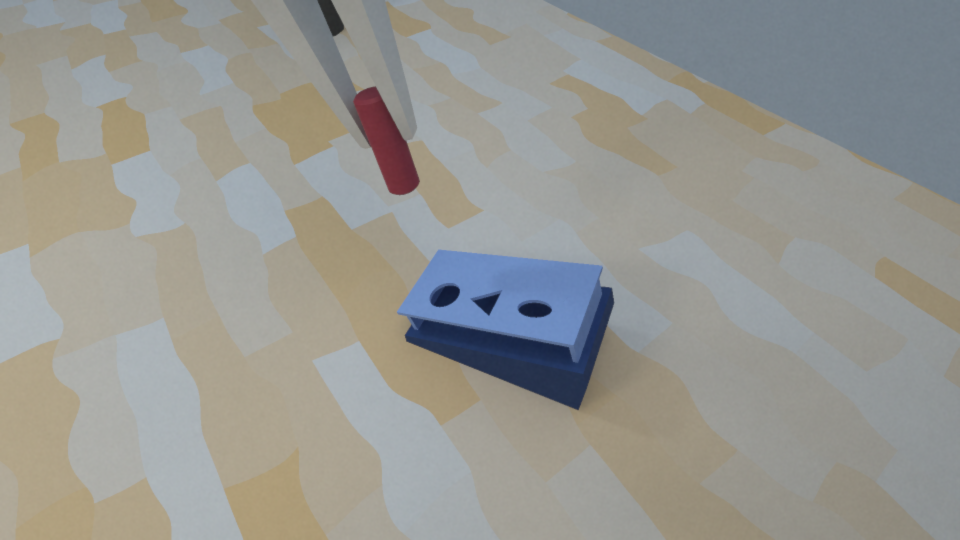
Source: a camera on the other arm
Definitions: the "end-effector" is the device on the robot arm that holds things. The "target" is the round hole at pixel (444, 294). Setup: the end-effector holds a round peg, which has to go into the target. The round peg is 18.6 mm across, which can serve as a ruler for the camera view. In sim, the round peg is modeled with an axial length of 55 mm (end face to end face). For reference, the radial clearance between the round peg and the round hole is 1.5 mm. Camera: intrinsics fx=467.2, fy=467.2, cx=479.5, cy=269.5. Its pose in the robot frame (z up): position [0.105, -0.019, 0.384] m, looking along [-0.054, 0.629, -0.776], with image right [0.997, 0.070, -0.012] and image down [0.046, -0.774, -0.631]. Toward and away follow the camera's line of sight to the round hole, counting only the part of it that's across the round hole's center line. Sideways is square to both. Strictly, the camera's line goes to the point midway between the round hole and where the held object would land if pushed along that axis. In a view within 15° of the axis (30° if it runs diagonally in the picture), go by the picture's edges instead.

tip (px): (404, 187)
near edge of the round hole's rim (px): (449, 304)
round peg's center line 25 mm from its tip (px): (390, 148)
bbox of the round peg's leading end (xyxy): [391, 179, 417, 195]
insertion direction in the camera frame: [0.29, 0.69, 0.66]
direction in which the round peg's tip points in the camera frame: [0.20, 0.71, 0.68]
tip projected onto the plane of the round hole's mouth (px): (450, 281)
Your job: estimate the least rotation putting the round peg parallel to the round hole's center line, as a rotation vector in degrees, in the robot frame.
[0, -5, 1]
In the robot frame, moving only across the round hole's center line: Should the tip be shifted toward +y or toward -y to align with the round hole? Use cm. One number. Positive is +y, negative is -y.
-1.16
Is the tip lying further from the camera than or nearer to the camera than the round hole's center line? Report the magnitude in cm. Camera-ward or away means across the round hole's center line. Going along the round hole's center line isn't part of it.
0.93 cm further
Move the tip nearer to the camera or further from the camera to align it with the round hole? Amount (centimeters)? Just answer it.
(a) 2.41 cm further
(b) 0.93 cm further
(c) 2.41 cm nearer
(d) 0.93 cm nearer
d
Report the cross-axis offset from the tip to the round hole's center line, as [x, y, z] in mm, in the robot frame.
[-2.7, -11.6, 0.5]
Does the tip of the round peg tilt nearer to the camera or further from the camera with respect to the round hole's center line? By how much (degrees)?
2 degrees further
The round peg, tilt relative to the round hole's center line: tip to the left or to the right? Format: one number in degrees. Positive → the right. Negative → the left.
-5
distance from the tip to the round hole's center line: 1.19 cm
